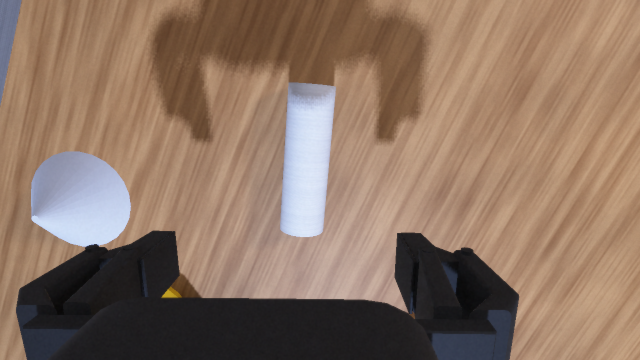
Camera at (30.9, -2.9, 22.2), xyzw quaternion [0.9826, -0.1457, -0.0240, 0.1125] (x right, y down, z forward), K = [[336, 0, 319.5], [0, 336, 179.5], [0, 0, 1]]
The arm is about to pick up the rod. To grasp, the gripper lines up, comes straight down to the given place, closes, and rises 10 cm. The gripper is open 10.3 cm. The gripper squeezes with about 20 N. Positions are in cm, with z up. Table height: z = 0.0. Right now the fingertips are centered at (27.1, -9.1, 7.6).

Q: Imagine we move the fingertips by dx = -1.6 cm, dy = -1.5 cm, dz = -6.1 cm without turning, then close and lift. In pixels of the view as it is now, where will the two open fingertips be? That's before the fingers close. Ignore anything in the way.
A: (203, 239) and (358, 240)

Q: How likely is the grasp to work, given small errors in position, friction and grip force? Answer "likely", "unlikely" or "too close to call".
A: unlikely

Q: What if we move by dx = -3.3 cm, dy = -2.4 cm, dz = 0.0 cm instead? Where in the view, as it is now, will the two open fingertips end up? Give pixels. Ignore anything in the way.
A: (134, 314) and (341, 316)

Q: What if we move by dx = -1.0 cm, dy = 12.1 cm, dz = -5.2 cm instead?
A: (116, 21) and (303, 21)

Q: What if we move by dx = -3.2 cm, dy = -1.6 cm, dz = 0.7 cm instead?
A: (121, 306) and (339, 309)

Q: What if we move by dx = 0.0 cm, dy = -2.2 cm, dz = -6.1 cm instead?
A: (229, 241) and (384, 243)

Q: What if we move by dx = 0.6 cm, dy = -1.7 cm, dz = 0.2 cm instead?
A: (201, 283) and (417, 285)

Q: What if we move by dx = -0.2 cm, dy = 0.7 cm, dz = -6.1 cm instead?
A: (209, 203) and (369, 204)

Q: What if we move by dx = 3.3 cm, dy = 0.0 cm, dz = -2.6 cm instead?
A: (254, 216) and (445, 217)
